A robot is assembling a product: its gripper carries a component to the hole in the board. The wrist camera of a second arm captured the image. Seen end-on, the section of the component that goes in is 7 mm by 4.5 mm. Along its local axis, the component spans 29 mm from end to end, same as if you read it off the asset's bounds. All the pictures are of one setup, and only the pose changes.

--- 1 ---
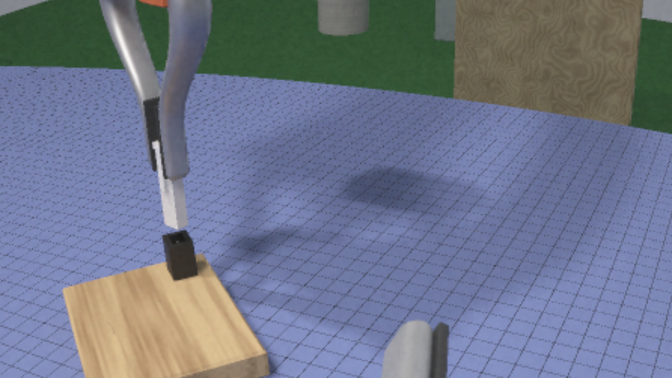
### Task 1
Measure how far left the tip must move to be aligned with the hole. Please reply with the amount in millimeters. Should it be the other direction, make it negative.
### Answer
0.4

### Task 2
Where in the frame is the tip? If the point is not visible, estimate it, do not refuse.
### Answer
(176, 225)

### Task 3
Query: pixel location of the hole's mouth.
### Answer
(177, 238)

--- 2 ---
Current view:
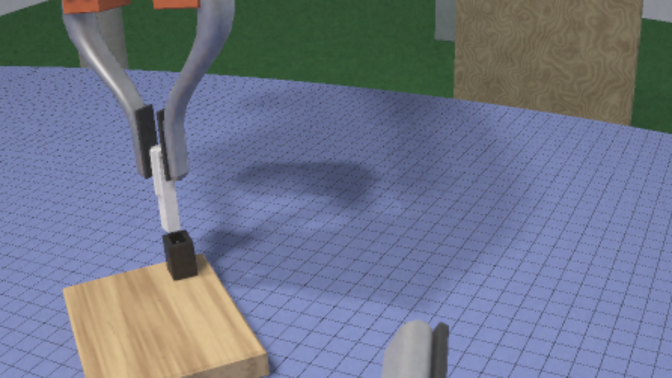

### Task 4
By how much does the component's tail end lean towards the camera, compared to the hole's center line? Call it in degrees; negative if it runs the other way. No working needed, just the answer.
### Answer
-5

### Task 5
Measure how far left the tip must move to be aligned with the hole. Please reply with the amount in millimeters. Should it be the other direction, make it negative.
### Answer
-1.6

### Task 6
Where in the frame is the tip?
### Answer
(171, 229)

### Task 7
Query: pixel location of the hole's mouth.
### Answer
(177, 238)

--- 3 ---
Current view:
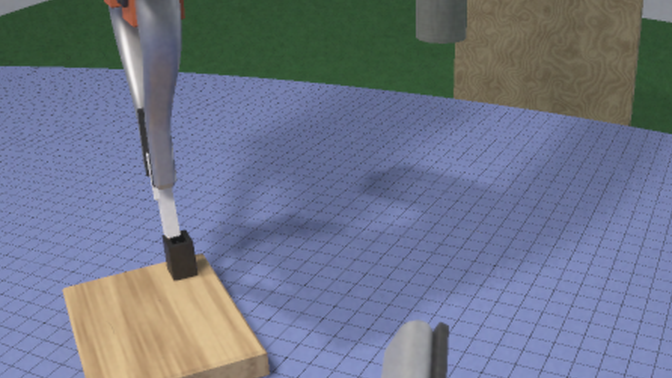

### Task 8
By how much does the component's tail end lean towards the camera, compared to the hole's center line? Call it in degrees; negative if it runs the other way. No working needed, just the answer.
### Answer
-13

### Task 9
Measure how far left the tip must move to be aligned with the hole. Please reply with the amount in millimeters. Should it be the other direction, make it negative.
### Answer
-1.6

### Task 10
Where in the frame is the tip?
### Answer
(172, 235)

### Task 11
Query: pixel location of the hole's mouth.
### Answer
(177, 238)

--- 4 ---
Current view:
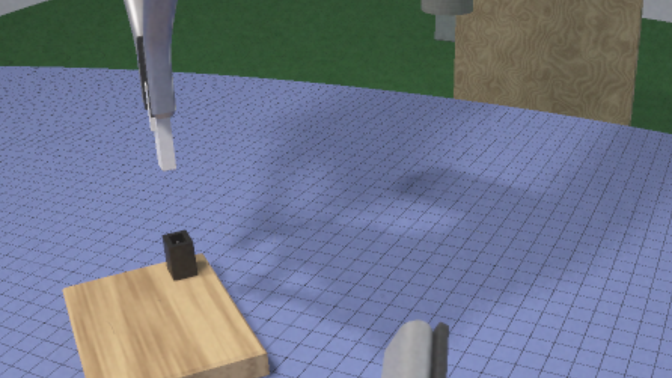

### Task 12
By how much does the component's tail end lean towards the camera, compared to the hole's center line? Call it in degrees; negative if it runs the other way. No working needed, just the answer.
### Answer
0

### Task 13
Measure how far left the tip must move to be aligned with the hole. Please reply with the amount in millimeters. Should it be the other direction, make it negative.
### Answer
0.0

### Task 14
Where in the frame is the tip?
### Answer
(167, 167)

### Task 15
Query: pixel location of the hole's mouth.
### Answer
(177, 238)
